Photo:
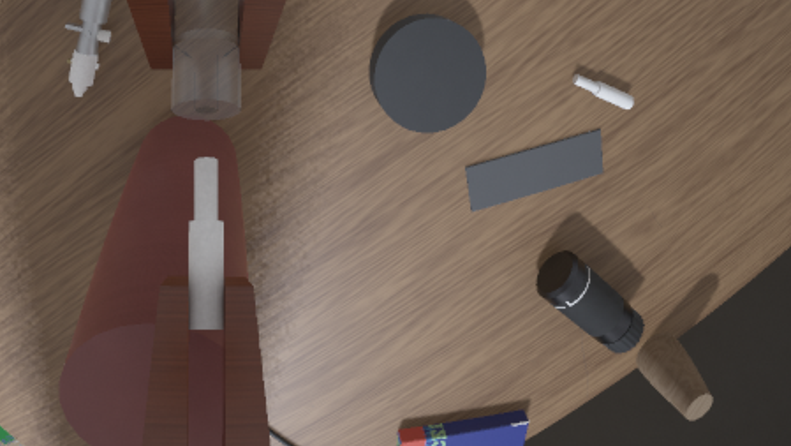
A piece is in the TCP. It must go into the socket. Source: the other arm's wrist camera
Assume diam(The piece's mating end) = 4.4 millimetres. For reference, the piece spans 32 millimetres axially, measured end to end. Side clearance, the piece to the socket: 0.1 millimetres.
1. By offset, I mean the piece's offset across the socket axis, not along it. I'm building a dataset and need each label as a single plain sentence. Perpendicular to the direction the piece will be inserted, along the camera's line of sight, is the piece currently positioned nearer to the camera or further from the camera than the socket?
It is positioned nearer to the camera.

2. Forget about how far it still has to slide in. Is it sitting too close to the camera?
Yes
